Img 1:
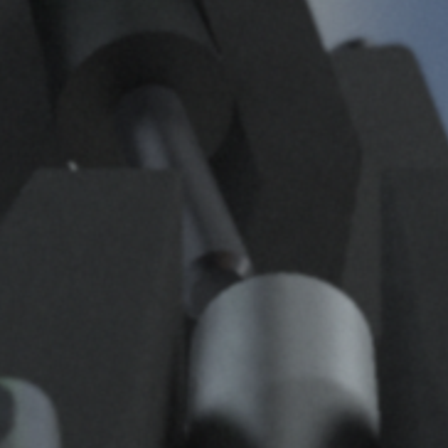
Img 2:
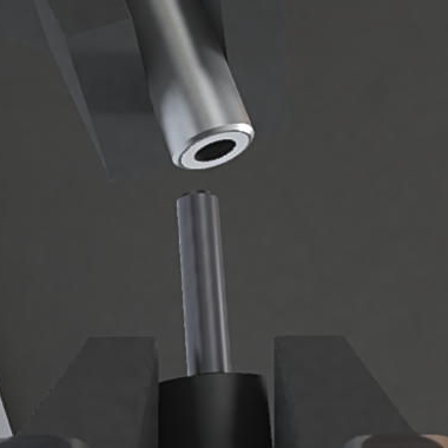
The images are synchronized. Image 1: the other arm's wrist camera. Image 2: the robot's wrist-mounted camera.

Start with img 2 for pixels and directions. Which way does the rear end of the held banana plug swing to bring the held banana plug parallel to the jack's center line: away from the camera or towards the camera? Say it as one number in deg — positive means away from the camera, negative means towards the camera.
-1

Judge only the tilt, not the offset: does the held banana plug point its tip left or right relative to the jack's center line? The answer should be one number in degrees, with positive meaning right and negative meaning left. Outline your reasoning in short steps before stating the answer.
Tip at (197, 194)
20 mm back along its center line: (212, 405)
If it were straight, that would be at (268, 391)
The difference has a component of 57.9 px left
At about 11.23 px/mm, that's 57.9 / 11.23 = 5.2 mm
Its rear end leans asin(5.2 / 20) = 15° that way, so its tip points right
Final answer: +15

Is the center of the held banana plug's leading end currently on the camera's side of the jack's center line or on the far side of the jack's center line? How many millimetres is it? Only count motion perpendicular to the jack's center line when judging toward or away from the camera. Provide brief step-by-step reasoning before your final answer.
Img 2: tip at (197, 194), jack at (214, 150)
Img 1: tip at (218, 292), jack at (281, 348)
Let g be the gap along the axis, d the offset away from img 2's camera, and s the offset to the right in img 2
s ≈ -3.1 mm
In img 2 it looks 3.4 mm out along the axis: 0.92 g + 0.4 d + 0.01 s = 3.4
In img 1 it looks 2.6 mm out along the axis: 0.55 g + 0.83 d - 0.09 s = 2.6
Solving: g = 3.5 mm, d = 0.5 mm
Final answer: far side, 0.5 mm
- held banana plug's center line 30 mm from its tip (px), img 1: (107, 17)
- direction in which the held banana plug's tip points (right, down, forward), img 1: [0.25, 0.36, -0.90]
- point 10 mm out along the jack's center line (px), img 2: (249, 241)
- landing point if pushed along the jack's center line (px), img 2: (185, 163)
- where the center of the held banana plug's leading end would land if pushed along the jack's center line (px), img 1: (216, 334)
